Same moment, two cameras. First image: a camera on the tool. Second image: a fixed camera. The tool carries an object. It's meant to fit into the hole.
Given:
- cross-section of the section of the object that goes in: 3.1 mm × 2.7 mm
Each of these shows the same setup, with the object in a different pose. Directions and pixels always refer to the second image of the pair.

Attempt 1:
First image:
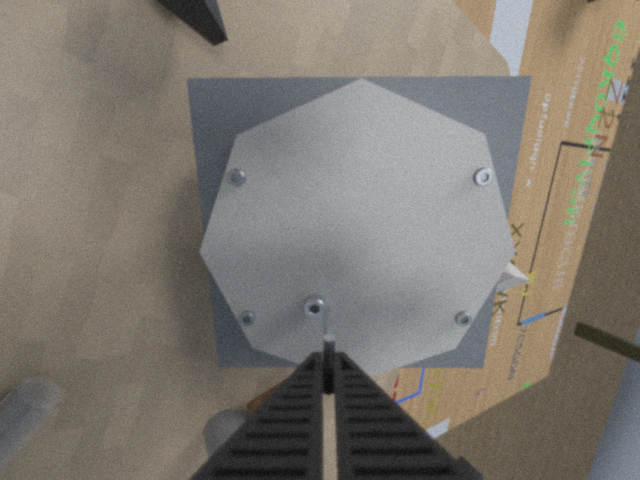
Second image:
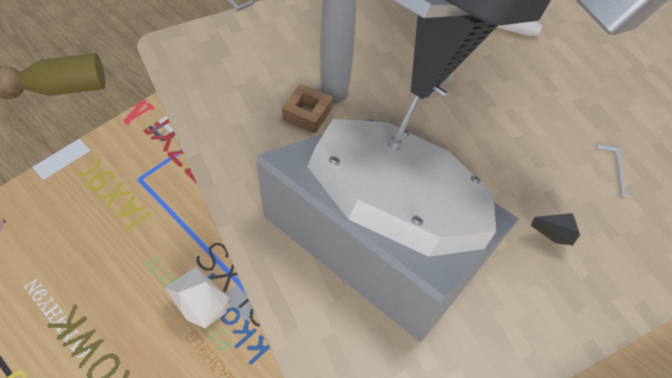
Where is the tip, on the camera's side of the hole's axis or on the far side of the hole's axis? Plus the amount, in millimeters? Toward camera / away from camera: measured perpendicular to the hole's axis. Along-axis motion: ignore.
Camera's side, 4.5 mm

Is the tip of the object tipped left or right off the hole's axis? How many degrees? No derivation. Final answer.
0°

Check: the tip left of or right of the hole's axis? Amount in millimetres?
Left, 0.3 mm

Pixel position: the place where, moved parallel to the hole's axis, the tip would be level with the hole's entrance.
(395, 142)

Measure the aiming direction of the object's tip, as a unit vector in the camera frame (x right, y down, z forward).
[-0.37, 0.78, 0.50]

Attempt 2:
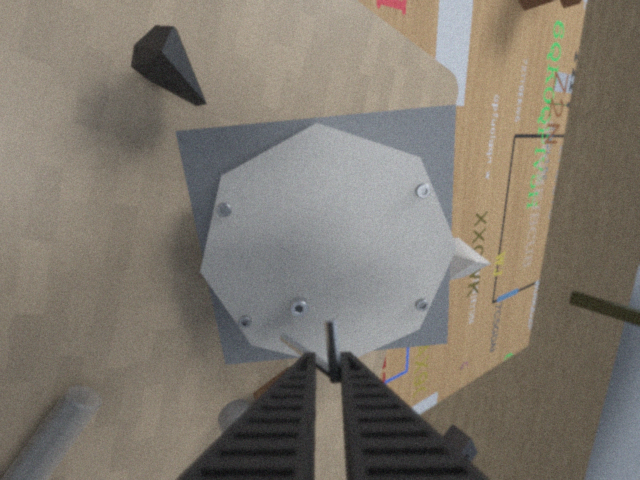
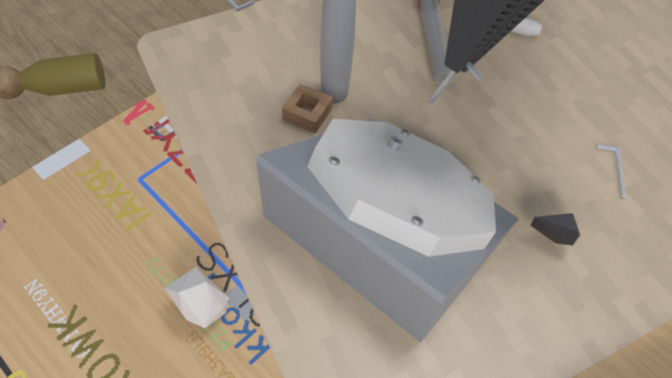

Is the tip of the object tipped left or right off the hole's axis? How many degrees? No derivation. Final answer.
Left, 7°

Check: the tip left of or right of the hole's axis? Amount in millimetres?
Right, 7.0 mm

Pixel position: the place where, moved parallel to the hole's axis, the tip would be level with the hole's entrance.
(408, 144)

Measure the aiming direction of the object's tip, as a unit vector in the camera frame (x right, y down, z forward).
[-0.30, 0.42, 0.86]

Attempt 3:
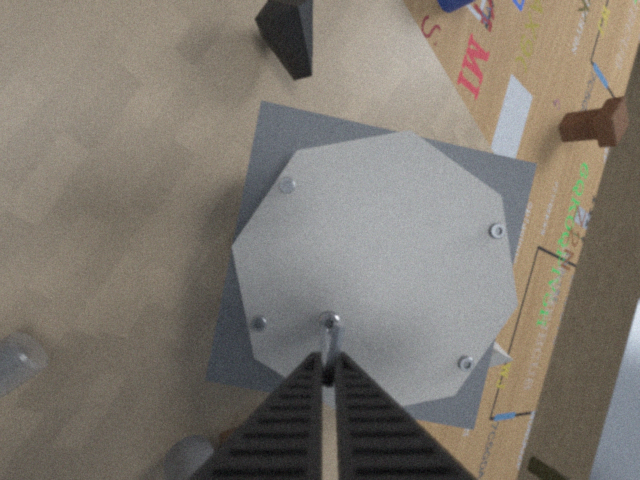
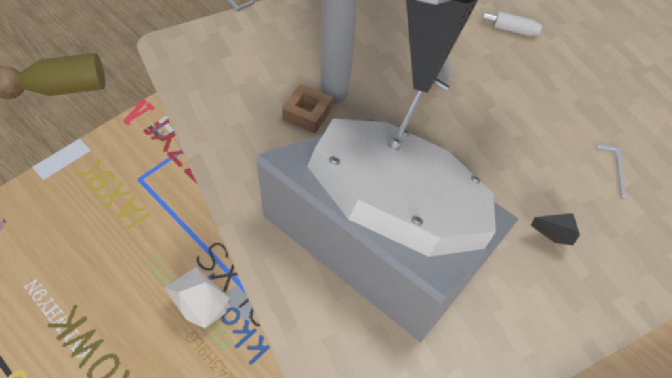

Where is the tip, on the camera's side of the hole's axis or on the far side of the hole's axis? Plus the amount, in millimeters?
Far side, 2.5 mm

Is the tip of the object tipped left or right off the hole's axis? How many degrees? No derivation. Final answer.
0°

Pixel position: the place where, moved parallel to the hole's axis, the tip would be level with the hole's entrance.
(397, 138)

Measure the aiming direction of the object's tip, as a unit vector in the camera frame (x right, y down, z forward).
[-0.38, 0.79, 0.49]

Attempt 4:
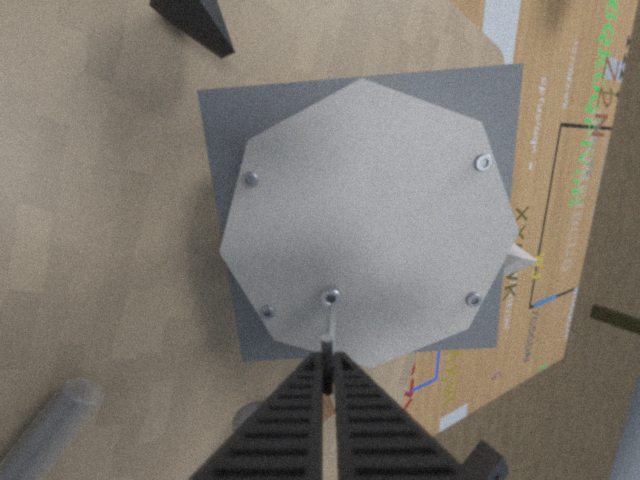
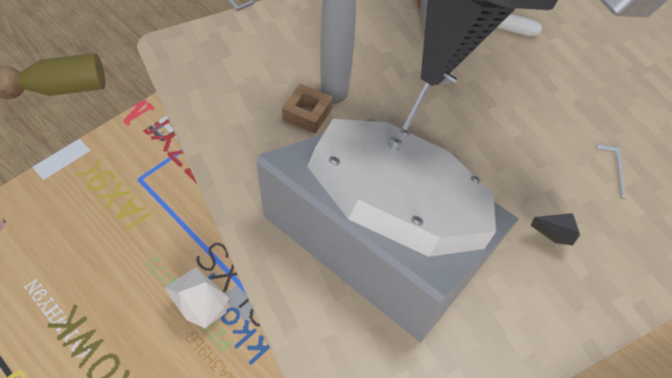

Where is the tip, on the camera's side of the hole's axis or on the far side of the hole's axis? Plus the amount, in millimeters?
Camera's side, 0.4 mm

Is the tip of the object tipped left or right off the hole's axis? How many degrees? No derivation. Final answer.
Left, 1°

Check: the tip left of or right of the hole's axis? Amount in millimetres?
Right, 1.1 mm

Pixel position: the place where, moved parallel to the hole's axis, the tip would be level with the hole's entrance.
(398, 141)

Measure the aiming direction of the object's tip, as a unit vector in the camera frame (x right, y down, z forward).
[-0.39, 0.80, 0.46]

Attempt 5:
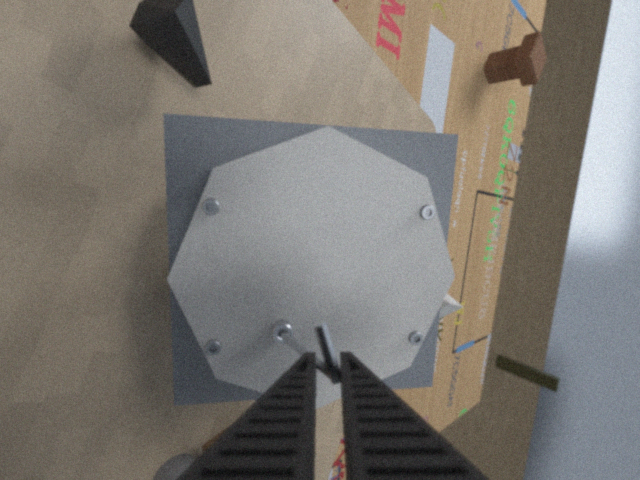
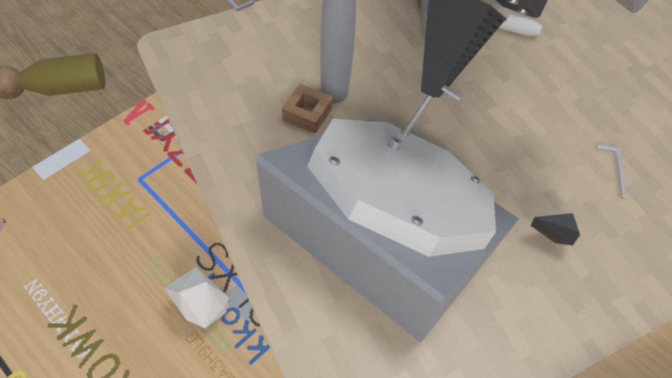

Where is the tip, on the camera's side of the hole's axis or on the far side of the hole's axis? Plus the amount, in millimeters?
Camera's side, 1.1 mm

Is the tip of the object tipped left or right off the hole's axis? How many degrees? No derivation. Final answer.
Left, 6°

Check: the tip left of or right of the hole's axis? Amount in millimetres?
Right, 2.5 mm

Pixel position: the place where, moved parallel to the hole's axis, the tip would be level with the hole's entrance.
(400, 142)

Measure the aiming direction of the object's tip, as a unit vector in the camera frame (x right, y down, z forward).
[-0.36, 0.58, 0.73]

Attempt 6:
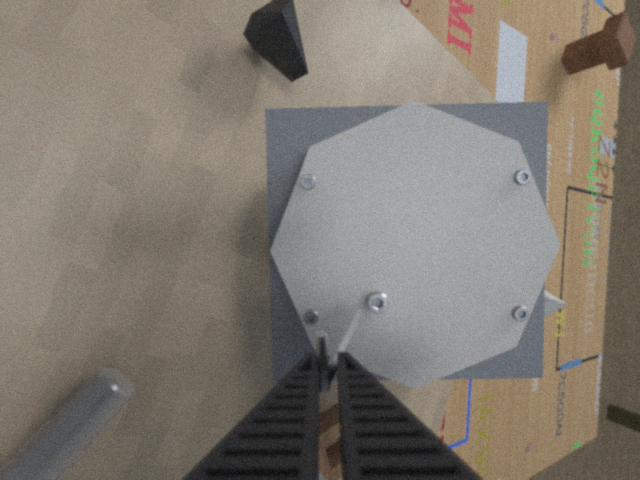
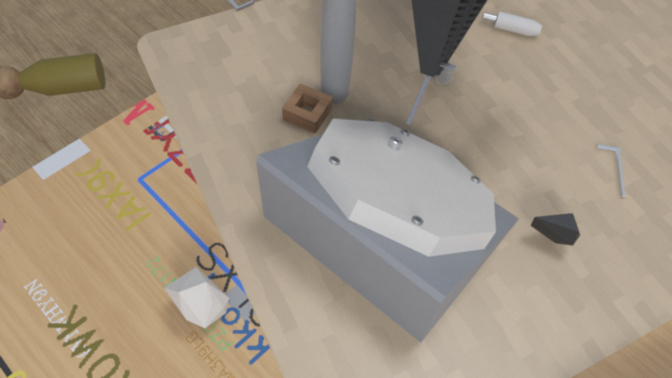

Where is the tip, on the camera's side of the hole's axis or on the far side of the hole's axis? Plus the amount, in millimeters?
Far side, 7.8 mm

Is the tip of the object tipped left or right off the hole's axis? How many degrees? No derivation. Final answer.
Right, 4°

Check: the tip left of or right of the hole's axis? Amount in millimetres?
Right, 1.6 mm

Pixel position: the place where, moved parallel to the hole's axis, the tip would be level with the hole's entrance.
(401, 136)

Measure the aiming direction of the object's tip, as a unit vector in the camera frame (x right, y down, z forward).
[-0.38, 0.92, 0.14]
